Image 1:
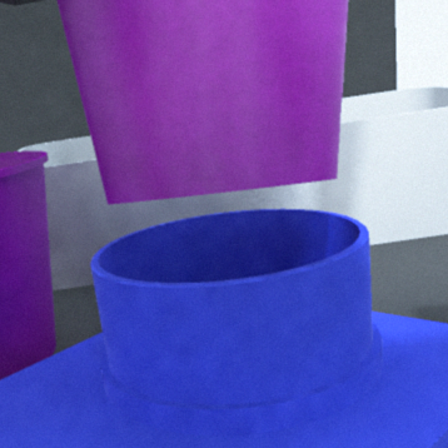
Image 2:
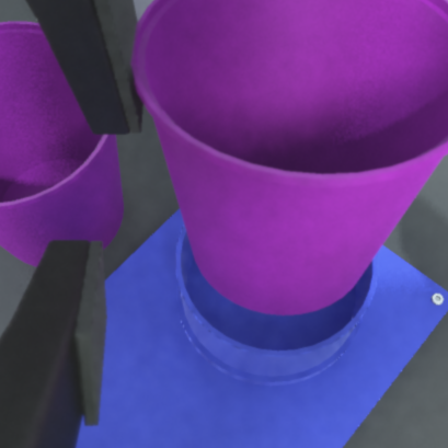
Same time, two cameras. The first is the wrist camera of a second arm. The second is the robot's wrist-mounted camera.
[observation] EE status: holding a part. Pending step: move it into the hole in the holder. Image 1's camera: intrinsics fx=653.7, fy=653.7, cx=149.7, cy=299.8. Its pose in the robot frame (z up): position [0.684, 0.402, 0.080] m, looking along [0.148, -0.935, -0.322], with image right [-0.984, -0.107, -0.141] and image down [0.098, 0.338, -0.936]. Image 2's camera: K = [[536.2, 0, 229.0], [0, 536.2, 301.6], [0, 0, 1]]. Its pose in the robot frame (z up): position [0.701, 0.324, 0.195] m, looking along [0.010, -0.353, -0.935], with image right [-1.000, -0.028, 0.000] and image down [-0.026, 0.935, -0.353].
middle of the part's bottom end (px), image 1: (219, 191)
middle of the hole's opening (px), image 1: (225, 240)
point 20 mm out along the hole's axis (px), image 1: (216, 155)
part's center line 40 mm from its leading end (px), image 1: (203, 10)
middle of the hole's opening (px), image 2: (276, 257)
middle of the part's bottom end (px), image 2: (279, 238)
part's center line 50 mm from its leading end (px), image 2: (301, 97)
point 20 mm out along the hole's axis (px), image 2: (282, 227)
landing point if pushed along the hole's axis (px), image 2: (276, 255)
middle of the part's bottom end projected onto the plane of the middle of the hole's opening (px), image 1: (225, 239)
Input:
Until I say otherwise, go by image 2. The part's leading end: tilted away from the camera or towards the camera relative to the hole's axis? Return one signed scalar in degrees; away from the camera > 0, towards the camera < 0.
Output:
-10
